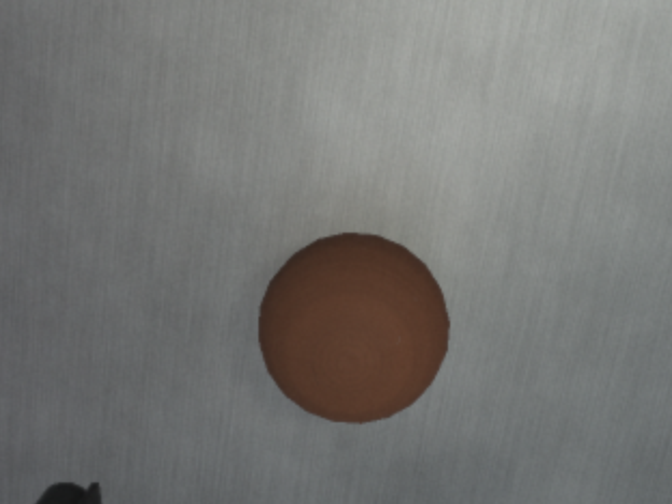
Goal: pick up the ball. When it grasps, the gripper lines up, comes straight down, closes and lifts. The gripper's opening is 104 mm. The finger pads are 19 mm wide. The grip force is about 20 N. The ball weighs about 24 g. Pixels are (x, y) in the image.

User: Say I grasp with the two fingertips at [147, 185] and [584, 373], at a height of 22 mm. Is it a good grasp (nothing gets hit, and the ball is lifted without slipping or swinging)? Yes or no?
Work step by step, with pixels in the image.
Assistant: Way in: clear.
The fingers overlap it by 20 mm from their tips.
Width at the pads: 41 mm
Once gripped, the pads press on it about 10° from head-on.
Weight: about 24 g
Center of mass: [354, 328], 12 mm horizontally from the middle of where it's gripped
The pads can hold that.
Answer: Yes
